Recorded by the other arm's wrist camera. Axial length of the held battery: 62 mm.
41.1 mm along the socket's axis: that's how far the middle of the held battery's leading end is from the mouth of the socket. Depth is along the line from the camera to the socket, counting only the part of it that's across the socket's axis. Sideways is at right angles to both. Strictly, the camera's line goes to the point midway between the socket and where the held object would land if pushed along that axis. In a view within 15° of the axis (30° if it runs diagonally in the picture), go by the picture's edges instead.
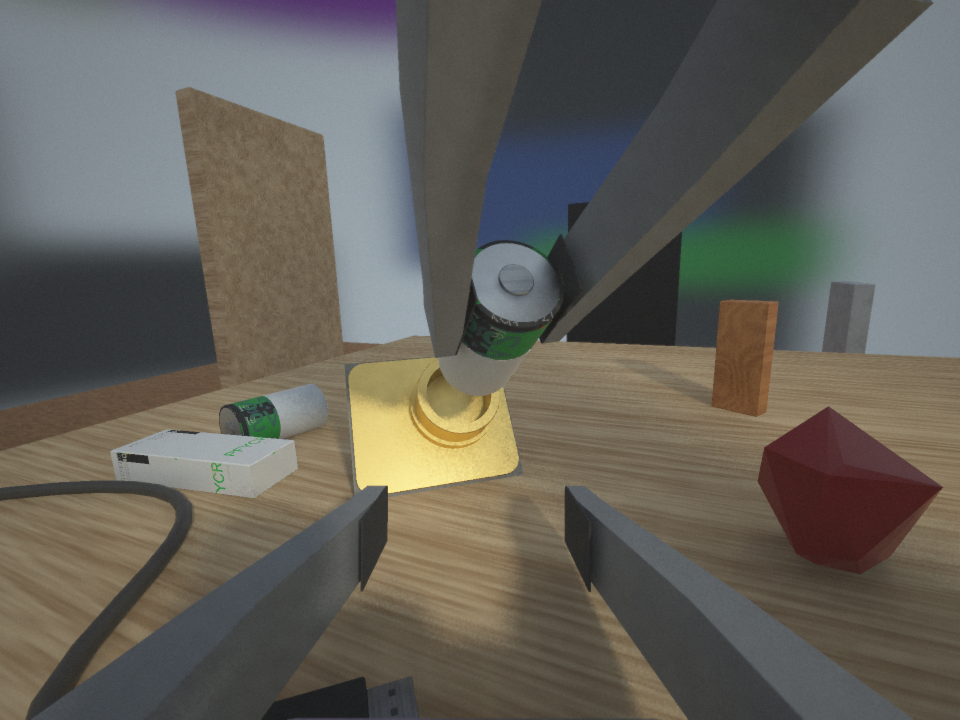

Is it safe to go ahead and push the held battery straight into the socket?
Yes. It's lined up and straight, so slide it straight in.

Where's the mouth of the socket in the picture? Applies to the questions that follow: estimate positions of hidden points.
(459, 392)

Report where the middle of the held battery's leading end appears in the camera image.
(475, 360)

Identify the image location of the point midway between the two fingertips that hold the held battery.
(492, 324)

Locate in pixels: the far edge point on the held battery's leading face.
(489, 332)

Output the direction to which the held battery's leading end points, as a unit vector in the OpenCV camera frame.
[-0.21, 0.41, 0.88]

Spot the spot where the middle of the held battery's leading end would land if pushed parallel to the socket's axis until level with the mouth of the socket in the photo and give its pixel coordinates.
(459, 393)

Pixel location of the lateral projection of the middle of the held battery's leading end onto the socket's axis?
(475, 359)
